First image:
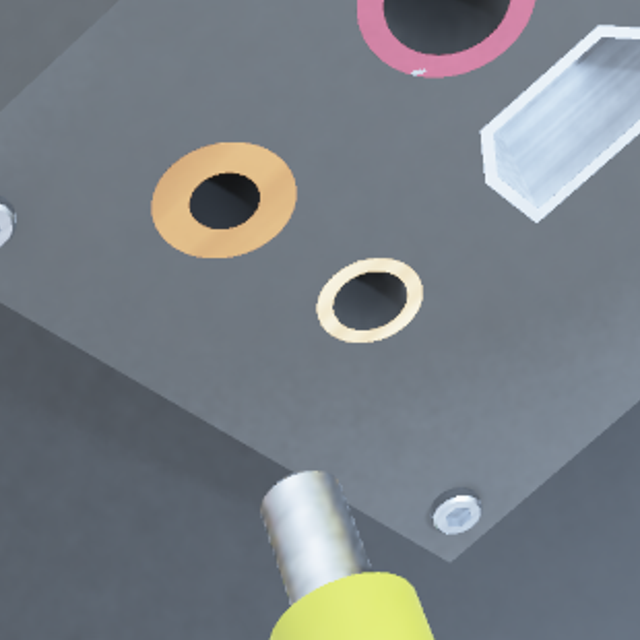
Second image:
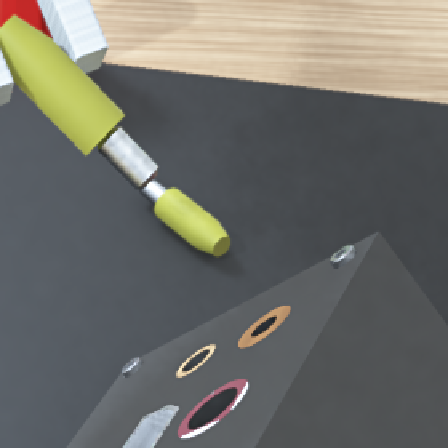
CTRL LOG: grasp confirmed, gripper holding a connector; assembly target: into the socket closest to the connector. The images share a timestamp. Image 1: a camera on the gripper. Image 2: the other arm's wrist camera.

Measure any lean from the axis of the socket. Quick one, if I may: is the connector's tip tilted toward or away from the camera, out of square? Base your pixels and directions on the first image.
Toward
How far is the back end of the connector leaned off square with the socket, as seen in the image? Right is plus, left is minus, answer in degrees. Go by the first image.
4.1°
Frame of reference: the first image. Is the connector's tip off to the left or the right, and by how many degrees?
The left, 4.1°
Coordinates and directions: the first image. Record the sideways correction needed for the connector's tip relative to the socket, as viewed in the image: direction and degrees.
Right, 4.1°
